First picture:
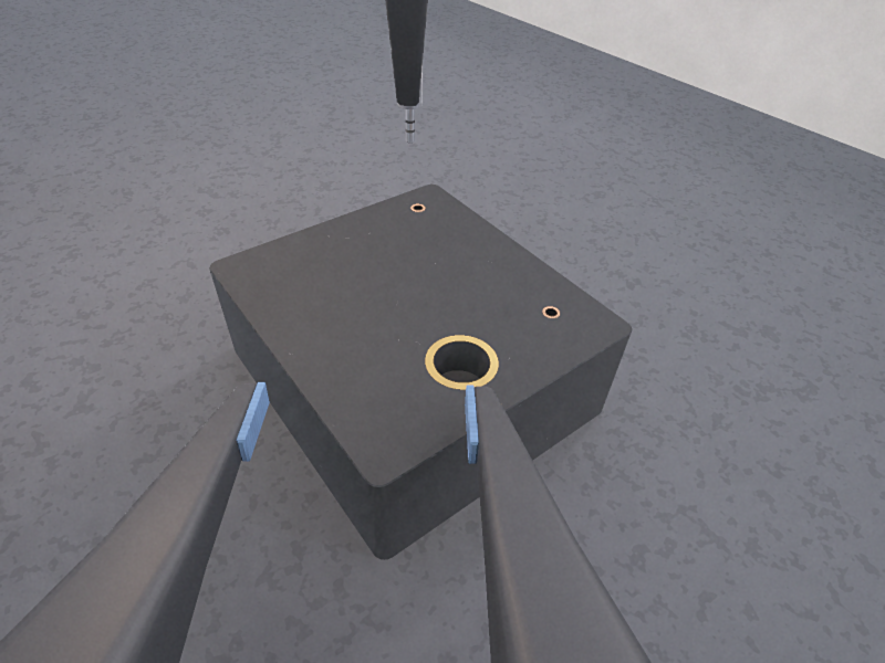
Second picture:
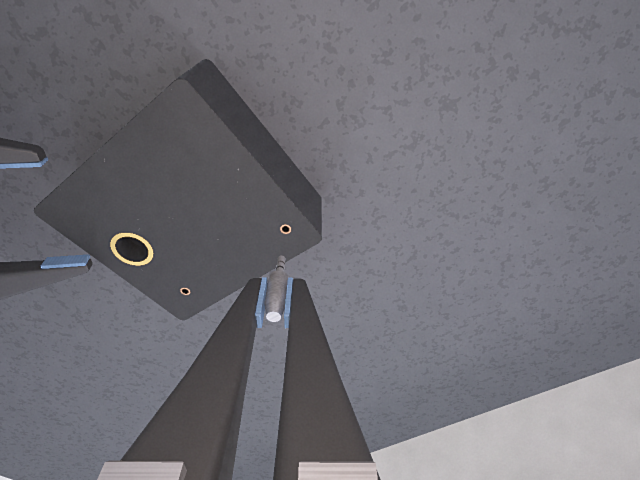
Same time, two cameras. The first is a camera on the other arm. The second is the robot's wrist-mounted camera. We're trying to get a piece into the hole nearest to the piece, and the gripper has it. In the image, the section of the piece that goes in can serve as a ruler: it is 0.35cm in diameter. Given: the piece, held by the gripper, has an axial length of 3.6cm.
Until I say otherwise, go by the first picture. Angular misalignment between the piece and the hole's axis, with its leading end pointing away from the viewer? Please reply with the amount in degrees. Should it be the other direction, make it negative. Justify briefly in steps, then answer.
If it were straight, the piece would be seen about 64° from end-on
It's seen about 64° from end-on
Its back end leans 64 - 64 = 0°
Answer: 0
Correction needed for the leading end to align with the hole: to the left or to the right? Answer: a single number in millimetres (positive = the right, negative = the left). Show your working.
Leading end at [410, 141], hole at [418, 208]
Gap along the axis ≈ 28.2 mm
Pushed straight in, it lands at [410, 207]
Its miss has a component of 7.7 px to the left
Scale that way ≈ 2.47 px/mm
Offset = 7.7 / 2.47 = 3.1 mm
Answer: 3.1
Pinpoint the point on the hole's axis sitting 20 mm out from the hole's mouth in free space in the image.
[418, 162]
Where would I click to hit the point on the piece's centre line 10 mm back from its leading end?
[410, 115]
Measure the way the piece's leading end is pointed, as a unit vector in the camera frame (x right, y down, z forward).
[-0.03, 0.71, 0.70]
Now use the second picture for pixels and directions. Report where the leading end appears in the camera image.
[281, 257]
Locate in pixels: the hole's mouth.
[285, 229]
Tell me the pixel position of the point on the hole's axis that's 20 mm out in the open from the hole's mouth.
[282, 252]
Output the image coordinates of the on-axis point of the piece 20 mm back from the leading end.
[277, 287]
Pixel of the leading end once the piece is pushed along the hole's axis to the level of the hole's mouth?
[286, 224]
